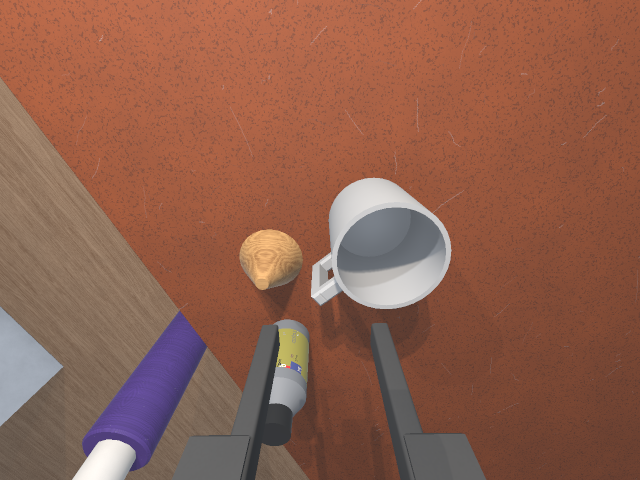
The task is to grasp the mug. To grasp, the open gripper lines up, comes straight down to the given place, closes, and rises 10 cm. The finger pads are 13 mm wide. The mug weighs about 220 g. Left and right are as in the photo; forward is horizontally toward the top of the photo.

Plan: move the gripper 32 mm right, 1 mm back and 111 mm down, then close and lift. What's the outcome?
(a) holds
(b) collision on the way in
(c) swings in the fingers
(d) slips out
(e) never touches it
b

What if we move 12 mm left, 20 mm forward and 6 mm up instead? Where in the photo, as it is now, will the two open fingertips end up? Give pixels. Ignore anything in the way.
[246, 304] and [347, 303]

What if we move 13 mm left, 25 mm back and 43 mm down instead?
[270, 318] and [336, 317]

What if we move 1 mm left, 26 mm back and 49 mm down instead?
[289, 313] and [353, 312]

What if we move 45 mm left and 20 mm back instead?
[190, 365] and [276, 364]
